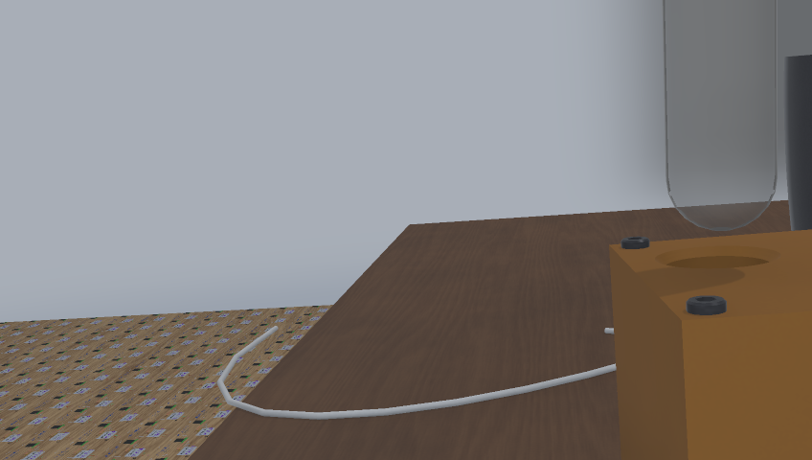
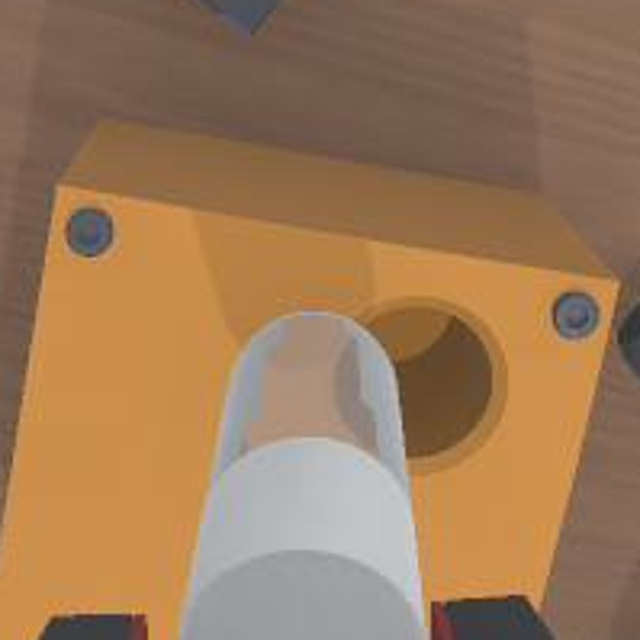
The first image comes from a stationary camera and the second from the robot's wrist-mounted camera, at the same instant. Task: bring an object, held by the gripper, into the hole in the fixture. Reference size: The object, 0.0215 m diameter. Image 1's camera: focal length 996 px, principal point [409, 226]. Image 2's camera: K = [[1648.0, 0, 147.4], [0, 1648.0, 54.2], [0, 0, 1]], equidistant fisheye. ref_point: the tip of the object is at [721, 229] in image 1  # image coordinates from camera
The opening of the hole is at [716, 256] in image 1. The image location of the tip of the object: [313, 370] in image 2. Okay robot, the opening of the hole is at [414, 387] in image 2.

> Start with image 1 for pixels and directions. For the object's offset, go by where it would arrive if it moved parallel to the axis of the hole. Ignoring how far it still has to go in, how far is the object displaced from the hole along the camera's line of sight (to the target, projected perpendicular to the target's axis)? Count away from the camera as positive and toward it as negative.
-15.3 mm
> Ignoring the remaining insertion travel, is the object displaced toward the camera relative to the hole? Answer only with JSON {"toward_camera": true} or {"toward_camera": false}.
{"toward_camera": true}
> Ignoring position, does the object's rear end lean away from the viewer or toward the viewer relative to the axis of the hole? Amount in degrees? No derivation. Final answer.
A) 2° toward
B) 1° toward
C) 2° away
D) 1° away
A
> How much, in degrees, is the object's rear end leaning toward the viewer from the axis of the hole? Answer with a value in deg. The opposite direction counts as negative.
2
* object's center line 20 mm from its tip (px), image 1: [720, 130]
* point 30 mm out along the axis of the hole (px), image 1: [710, 119]
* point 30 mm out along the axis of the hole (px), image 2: [436, 461]
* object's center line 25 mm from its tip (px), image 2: [311, 434]
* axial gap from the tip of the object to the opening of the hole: 8.6 mm
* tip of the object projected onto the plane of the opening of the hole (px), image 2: [311, 352]
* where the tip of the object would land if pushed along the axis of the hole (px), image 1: [723, 270]
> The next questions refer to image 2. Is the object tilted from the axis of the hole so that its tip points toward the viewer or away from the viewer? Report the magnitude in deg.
0°
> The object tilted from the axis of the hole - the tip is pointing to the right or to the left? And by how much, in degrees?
right, 2°
